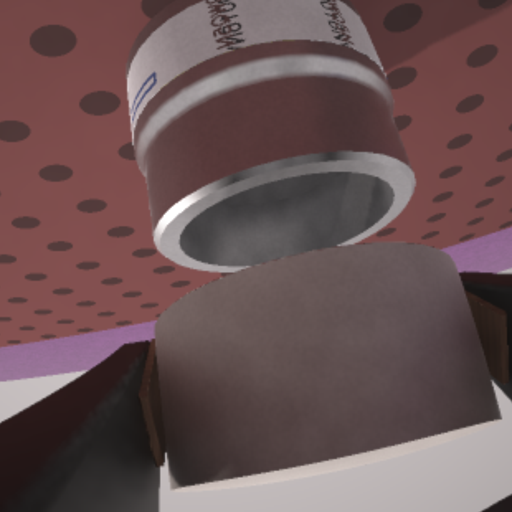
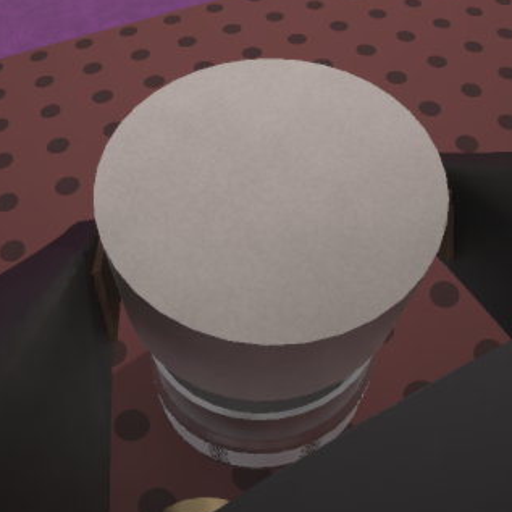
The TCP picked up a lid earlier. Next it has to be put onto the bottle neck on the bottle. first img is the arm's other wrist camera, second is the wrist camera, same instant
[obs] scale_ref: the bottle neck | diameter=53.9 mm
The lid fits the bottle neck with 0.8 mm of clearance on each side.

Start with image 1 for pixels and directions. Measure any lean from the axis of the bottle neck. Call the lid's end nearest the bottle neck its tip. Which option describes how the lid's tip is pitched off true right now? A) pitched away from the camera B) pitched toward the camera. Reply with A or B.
A
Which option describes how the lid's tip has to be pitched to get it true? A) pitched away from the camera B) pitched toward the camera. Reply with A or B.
B
